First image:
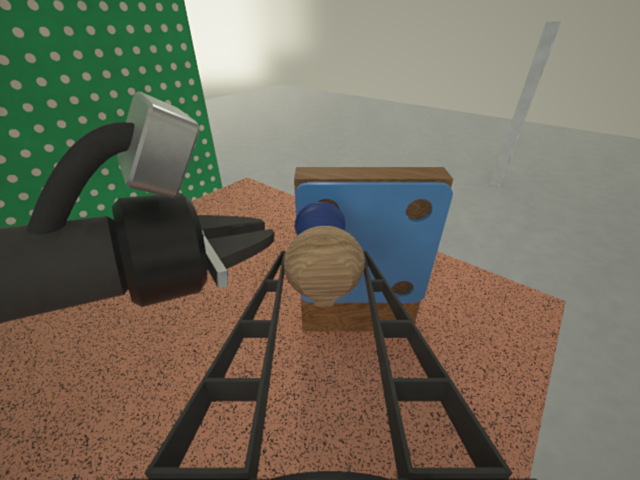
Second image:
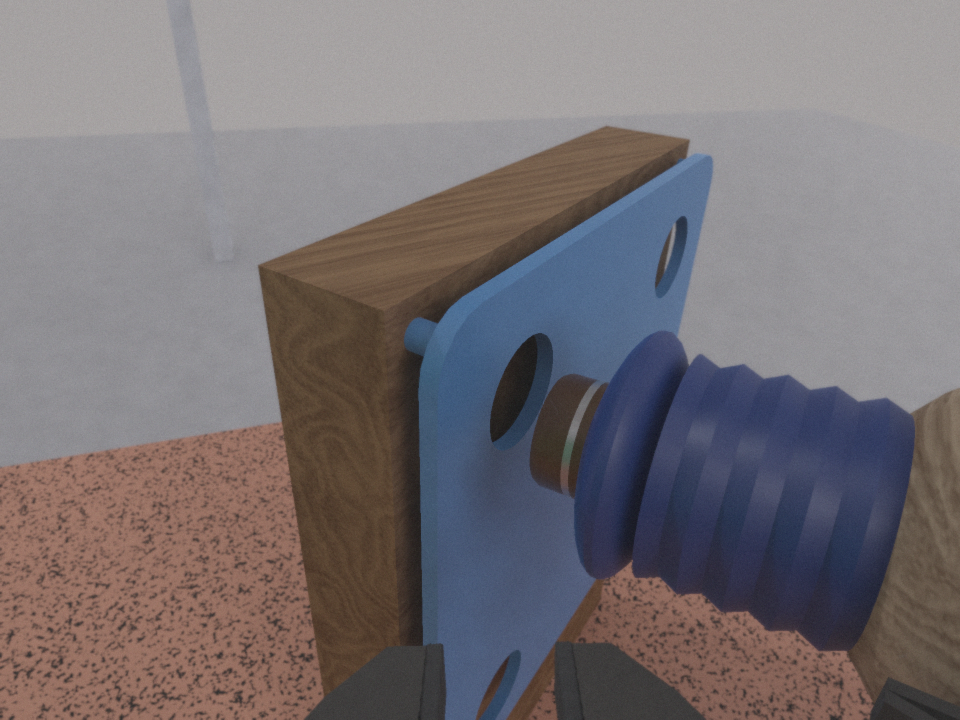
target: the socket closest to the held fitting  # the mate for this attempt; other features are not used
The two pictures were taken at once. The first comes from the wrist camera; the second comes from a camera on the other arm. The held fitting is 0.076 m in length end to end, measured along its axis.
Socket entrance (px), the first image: [326, 210]
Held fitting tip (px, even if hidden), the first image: [319, 216]
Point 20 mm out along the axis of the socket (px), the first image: [326, 224]
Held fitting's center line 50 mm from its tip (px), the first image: [323, 253]
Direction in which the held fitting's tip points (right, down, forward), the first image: [-0.05, -0.54, 0.84]
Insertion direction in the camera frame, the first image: [0.01, -0.59, 0.81]
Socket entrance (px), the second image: [523, 392]
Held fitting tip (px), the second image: [554, 428]
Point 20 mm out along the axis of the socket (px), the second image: [633, 435]
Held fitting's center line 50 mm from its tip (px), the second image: [919, 543]
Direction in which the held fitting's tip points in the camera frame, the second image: [-0.87, -0.24, 0.44]
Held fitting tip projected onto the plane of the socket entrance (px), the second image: [506, 409]
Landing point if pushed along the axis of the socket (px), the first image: [319, 210]
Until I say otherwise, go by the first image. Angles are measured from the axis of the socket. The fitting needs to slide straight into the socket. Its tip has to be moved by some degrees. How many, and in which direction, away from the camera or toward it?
3 degrees, toward the camera.
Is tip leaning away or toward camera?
away
